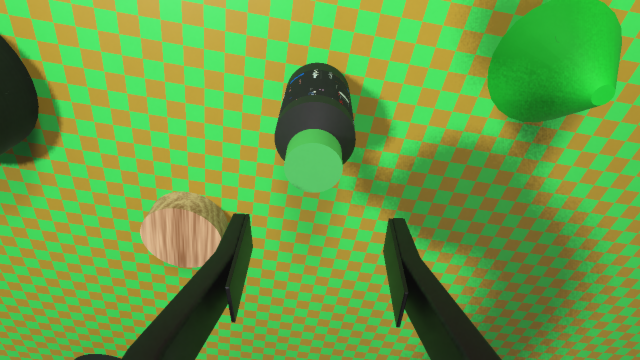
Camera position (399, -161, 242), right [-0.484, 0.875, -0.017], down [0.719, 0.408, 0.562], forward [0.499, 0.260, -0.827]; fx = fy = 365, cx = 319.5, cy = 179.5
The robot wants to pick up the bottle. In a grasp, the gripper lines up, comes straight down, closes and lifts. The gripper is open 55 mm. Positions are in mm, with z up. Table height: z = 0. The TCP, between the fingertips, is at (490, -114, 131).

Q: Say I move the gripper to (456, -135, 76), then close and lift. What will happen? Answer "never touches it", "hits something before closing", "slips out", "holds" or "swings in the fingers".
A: never touches it

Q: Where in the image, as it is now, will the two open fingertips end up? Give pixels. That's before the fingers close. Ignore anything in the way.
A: (258, 89) and (374, 93)

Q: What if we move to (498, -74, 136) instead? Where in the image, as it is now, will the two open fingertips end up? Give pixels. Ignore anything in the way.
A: (326, 284) and (452, 287)

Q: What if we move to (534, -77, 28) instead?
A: (299, 193) and (374, 196)

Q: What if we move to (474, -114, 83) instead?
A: (280, 145) and (390, 148)

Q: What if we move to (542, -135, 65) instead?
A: (204, 201) and (293, 204)

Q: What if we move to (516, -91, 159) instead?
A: (265, 342) and (403, 346)

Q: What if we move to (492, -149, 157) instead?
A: (135, 249) and (303, 254)

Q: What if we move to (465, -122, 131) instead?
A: (257, 178) and (406, 183)
